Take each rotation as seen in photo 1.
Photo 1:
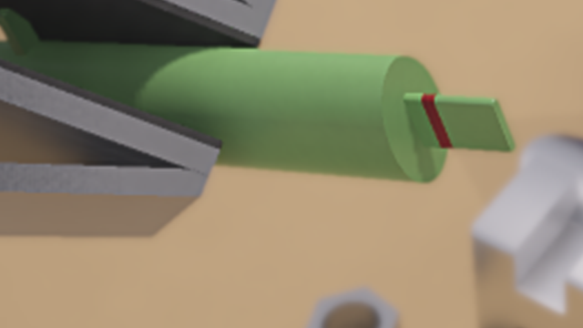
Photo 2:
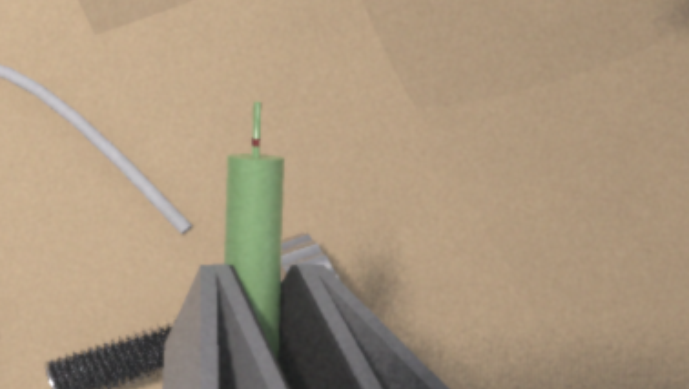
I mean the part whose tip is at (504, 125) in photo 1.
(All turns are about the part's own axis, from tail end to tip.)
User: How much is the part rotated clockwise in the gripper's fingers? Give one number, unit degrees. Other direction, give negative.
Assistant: +24

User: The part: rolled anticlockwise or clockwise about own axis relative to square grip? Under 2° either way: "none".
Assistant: Clockwise
